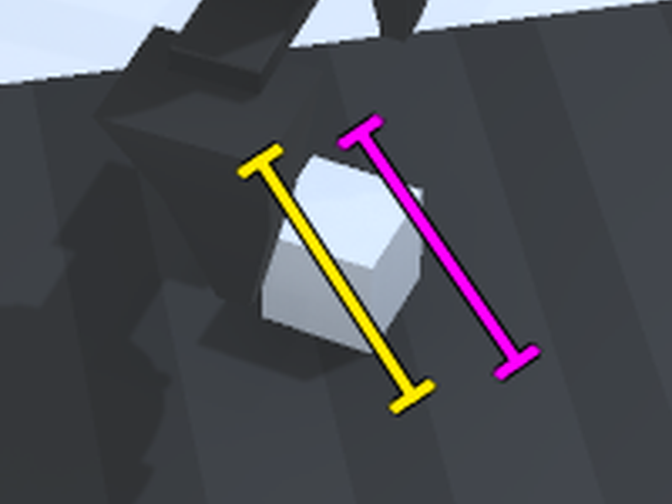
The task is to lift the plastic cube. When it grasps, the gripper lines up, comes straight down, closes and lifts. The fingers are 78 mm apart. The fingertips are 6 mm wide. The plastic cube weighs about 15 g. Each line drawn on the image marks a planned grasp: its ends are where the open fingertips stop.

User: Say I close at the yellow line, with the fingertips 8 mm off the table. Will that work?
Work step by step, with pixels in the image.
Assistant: Open fingertips: (260, 161) and (412, 396)
Way in: clear.
The fingers overlap it by 18 mm from their tips.
Width at the pads: 35 mm
Once gripped, the pads press on it about 10° from head-on.
Weight: about 15 g
Center of mass: (342, 254), 2 mm horizontally from the middle of where it's gripped
The pads can hold that.
Answer: Yes.
